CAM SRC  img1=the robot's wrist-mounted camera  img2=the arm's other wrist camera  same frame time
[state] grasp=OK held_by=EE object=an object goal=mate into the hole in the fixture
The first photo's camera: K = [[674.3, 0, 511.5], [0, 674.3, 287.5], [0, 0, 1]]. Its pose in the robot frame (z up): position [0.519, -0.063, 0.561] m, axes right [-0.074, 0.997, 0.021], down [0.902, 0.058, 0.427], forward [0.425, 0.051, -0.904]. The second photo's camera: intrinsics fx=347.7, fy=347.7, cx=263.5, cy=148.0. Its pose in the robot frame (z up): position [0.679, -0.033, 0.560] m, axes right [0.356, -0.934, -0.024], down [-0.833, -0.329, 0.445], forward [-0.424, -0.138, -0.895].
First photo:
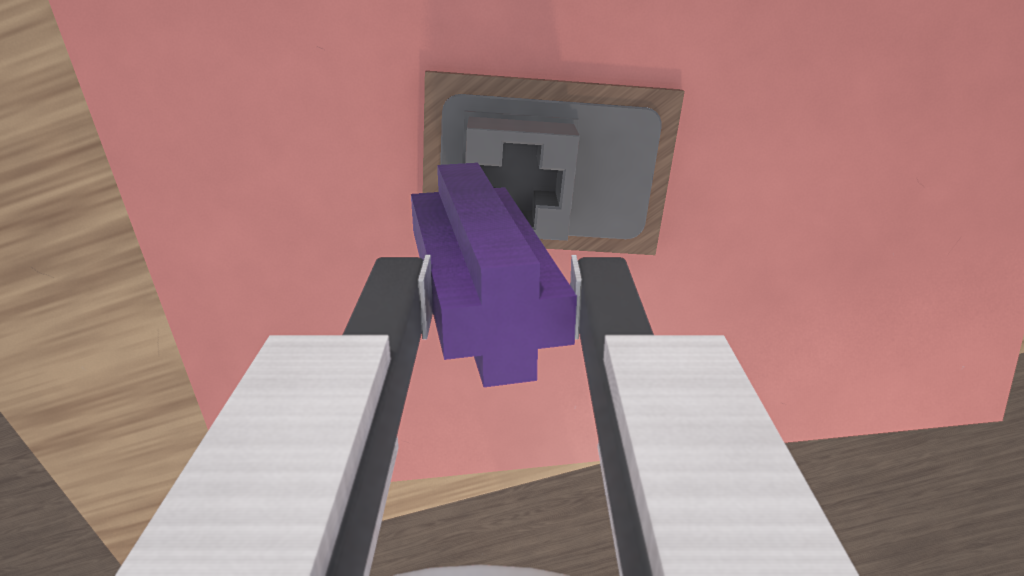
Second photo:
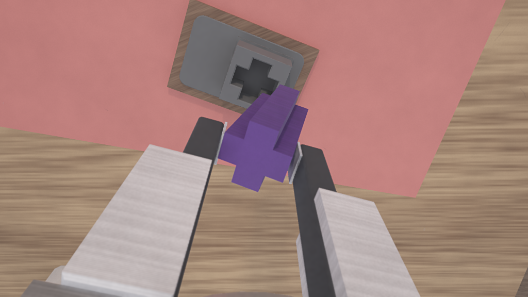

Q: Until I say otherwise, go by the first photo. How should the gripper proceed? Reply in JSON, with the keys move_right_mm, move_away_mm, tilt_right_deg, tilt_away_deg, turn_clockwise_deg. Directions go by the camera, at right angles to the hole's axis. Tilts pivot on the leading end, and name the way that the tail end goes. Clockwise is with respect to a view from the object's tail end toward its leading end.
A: {"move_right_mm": 23.5, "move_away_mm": 1.9, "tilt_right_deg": -11, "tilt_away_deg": -1, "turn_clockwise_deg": 4}
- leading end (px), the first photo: (459, 209)
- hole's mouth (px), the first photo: (519, 186)
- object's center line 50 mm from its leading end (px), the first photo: (483, 264)
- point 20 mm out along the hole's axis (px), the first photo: (520, 201)
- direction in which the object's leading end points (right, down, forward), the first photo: [-0.22, -0.44, 0.87]
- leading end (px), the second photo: (282, 110)
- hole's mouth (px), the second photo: (254, 83)
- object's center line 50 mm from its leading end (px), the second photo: (269, 132)
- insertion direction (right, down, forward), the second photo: [0.02, -0.44, 0.90]
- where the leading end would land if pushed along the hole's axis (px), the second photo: (281, 94)
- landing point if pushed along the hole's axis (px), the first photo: (463, 180)
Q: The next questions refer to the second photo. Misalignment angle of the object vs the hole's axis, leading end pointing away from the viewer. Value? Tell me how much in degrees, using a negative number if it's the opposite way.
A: 4.3
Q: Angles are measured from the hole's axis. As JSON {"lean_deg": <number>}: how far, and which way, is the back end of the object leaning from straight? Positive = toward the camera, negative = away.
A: {"lean_deg": 4.3}
